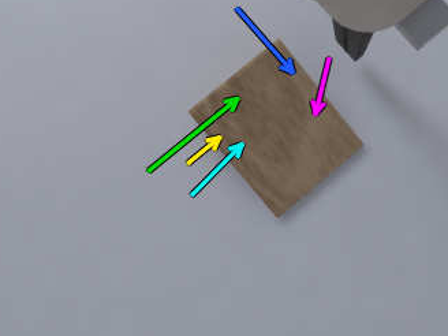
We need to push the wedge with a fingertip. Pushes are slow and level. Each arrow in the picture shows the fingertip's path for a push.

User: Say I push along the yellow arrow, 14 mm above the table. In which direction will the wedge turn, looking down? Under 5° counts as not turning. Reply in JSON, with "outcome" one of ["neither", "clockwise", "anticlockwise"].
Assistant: {"outcome": "neither"}
